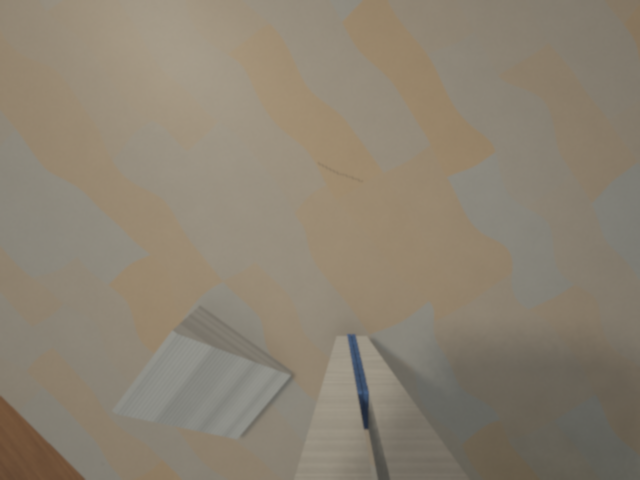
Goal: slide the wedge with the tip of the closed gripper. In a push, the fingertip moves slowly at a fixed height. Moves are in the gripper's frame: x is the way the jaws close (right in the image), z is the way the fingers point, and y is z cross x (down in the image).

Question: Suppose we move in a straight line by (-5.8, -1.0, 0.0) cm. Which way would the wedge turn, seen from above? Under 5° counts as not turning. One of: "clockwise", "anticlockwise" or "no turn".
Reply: anticlockwise

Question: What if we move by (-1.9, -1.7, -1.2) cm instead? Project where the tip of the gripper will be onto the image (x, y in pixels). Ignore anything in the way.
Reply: (295, 319)

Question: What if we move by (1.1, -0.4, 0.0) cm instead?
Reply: (381, 336)

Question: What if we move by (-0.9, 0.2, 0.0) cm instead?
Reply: (327, 351)

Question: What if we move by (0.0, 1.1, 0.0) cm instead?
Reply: (350, 374)
